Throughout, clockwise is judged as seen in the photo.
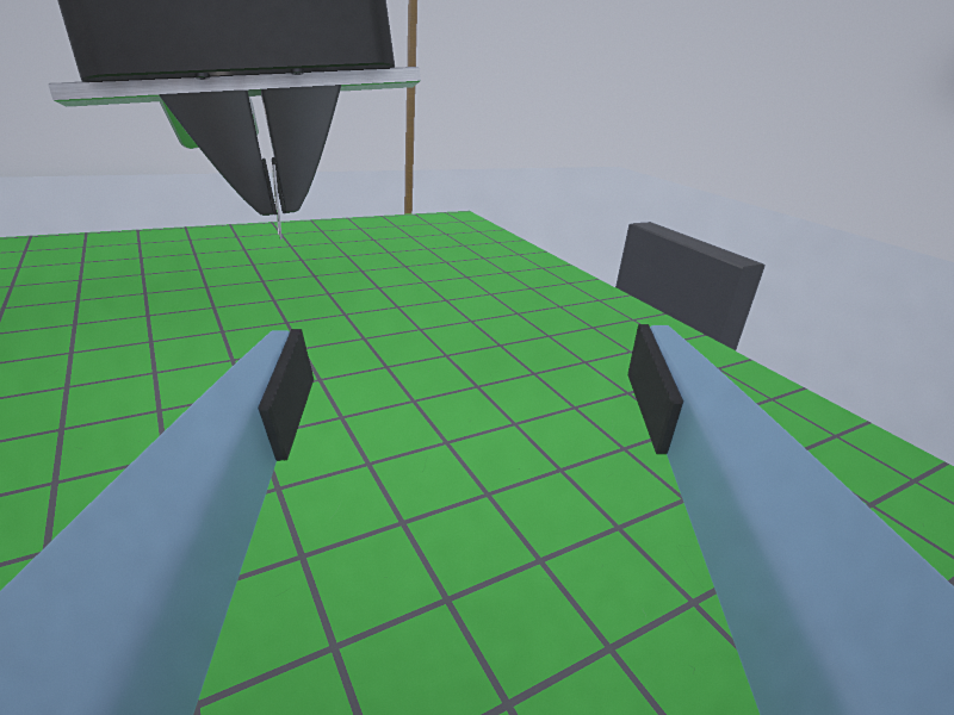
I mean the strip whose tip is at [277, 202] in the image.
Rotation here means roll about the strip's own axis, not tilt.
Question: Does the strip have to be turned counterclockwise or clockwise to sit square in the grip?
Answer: Counterclockwise
